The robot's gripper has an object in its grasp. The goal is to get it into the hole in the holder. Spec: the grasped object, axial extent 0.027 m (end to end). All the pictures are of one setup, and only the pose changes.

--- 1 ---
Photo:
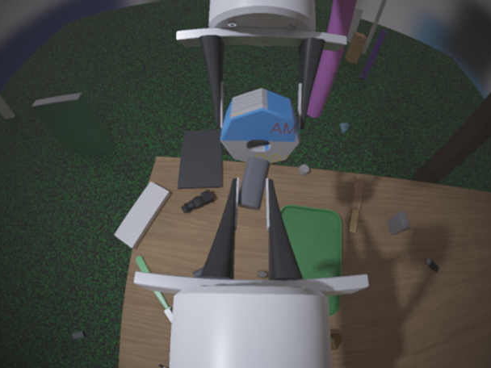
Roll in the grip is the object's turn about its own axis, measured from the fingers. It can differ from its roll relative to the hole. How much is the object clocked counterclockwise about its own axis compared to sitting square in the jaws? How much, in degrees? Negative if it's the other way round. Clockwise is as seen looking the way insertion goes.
0
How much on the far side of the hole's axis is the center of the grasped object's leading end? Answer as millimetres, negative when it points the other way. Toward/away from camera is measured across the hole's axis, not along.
3.1
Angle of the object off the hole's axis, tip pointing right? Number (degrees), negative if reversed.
13
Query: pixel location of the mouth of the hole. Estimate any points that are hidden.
x=258, y=145
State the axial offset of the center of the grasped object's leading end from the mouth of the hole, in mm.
9.2 mm

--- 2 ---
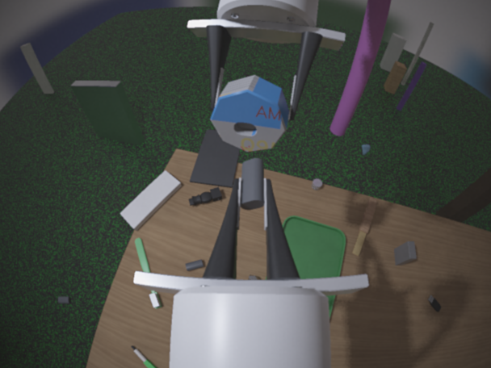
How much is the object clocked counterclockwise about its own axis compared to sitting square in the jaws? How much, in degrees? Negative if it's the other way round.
29
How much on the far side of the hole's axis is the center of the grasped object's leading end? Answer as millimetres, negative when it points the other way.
9.1
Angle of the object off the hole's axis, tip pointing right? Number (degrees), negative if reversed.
-12
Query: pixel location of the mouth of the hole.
x=245, y=129
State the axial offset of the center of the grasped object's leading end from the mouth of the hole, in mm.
16.8 mm

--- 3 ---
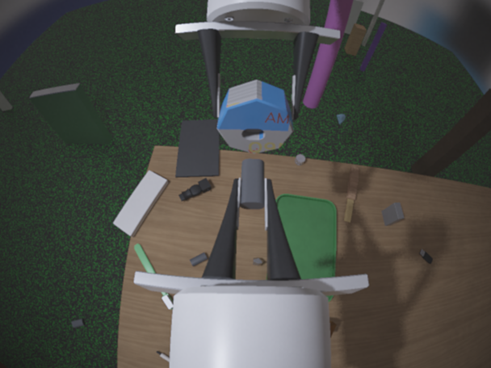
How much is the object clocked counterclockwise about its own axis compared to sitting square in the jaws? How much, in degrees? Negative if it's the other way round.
0
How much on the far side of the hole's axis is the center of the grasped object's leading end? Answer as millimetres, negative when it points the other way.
4.9
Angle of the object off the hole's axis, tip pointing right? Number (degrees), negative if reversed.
0
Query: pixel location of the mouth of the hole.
x=253, y=134
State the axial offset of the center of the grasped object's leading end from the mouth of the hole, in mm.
18.6 mm

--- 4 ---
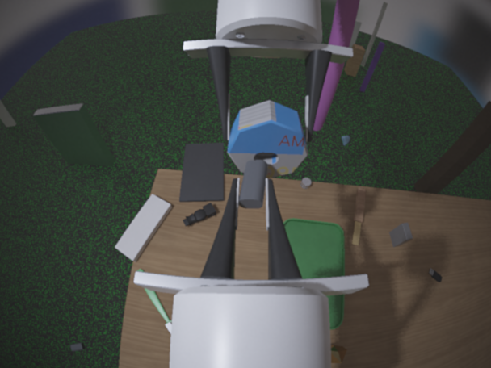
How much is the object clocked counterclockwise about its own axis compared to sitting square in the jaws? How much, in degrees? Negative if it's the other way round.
12
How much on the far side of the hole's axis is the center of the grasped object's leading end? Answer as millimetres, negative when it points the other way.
3.4
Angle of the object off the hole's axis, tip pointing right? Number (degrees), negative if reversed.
7
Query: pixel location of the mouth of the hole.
x=266, y=158
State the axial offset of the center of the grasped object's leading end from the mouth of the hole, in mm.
2.0 mm

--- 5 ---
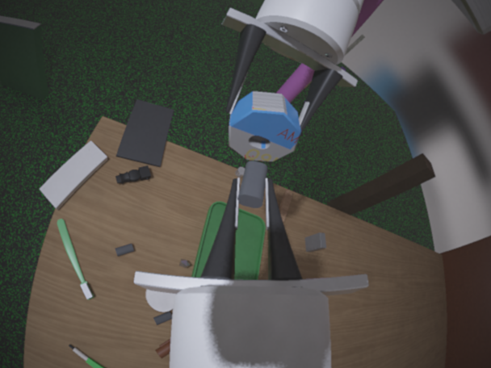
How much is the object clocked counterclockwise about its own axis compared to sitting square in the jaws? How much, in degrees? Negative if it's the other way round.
-11
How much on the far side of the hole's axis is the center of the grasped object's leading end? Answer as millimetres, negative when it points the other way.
3.4
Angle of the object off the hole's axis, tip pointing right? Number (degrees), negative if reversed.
7
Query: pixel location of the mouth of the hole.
x=259, y=142
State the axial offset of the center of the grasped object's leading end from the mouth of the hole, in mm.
17.7 mm

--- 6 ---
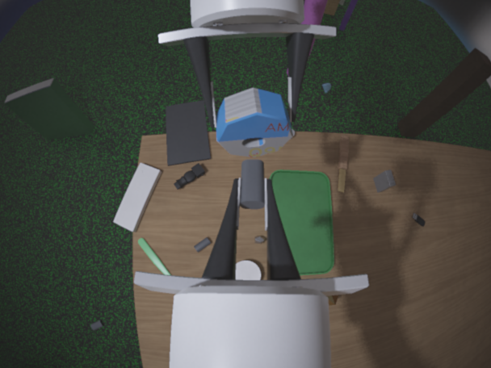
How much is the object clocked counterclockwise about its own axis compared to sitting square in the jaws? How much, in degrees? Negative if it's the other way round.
0
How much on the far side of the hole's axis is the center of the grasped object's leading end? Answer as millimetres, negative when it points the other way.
0.0
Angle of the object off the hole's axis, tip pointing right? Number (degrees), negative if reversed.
6
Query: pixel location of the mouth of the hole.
x=253, y=142
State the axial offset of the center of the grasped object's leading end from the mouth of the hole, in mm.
14.9 mm

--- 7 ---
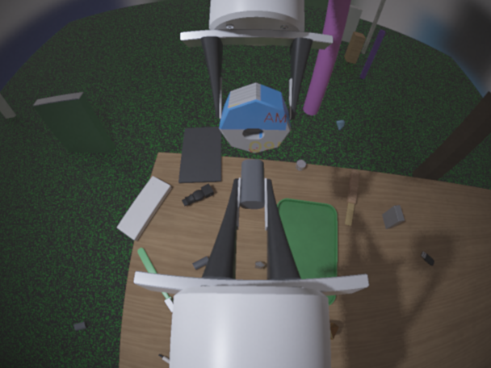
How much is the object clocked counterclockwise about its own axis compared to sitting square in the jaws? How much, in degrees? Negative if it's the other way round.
0
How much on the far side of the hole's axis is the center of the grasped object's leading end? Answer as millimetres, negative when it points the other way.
0.0
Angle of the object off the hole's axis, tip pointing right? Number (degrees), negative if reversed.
0
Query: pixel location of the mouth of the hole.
x=253, y=133
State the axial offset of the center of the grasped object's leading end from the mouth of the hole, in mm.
25.8 mm
